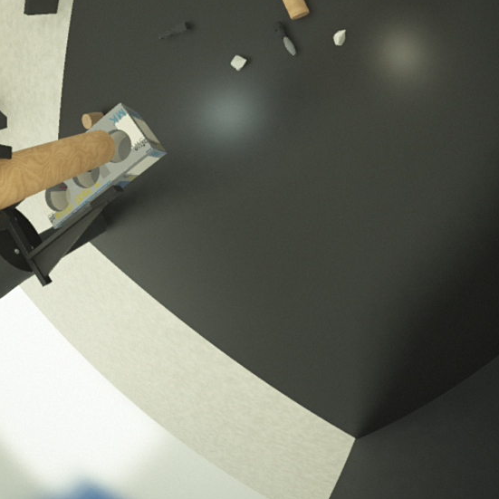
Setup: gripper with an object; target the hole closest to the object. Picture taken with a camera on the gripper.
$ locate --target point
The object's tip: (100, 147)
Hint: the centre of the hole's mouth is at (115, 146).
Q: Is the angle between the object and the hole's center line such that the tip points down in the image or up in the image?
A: up
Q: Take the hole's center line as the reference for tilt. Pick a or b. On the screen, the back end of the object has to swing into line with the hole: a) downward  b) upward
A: b
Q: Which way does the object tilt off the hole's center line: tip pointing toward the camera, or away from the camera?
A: toward
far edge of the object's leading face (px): (85, 143)
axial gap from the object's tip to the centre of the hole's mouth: 26.0 mm
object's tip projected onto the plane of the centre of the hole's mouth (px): (114, 150)
